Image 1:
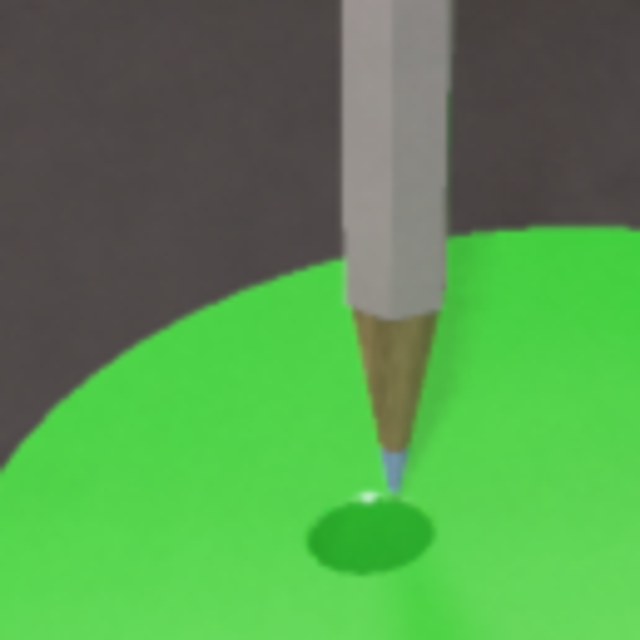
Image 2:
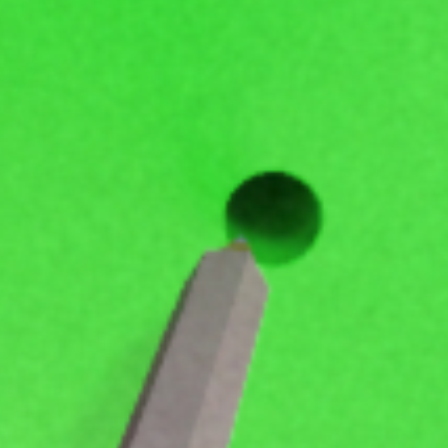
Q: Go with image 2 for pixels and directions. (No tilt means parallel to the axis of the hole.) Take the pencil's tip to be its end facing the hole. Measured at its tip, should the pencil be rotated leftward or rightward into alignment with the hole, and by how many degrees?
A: Leftward, 7°

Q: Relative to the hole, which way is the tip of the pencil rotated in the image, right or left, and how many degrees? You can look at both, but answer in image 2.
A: Right, 7 degrees

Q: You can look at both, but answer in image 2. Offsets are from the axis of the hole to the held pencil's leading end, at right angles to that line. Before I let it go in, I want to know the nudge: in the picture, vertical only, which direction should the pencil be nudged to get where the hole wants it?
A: Up

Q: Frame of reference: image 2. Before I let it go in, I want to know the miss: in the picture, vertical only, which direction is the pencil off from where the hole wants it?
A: Down

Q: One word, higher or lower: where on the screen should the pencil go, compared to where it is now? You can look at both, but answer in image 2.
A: higher

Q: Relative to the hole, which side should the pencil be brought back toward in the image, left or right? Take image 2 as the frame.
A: Right
